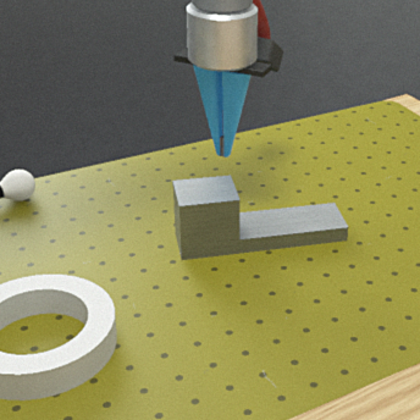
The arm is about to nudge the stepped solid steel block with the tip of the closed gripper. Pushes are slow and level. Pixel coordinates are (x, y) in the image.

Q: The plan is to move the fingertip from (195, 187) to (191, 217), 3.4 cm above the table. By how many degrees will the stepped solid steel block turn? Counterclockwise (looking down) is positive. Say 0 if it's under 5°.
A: 29
